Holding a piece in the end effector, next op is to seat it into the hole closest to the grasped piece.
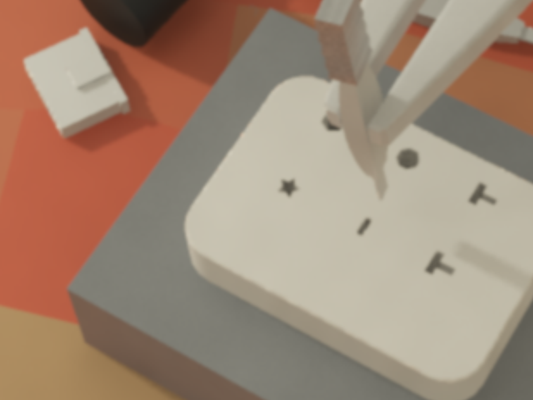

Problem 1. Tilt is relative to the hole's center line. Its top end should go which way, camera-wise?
Toward the camera.
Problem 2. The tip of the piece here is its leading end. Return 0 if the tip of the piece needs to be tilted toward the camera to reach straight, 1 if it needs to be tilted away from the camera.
1
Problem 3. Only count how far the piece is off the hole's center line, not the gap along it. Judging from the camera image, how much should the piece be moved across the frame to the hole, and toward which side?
4.2 mm toward the left
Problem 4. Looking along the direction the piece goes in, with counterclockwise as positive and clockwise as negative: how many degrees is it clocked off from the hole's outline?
10°
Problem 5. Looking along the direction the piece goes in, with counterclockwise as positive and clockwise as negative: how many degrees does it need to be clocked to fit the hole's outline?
-10°
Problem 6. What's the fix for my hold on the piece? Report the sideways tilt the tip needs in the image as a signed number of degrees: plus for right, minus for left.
-7°
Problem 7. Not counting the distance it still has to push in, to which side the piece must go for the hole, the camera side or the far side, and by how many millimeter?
To the camera side, 3.3 mm.
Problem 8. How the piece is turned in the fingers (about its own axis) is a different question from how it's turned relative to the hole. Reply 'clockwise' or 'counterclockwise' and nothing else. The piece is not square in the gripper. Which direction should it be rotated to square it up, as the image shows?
clockwise
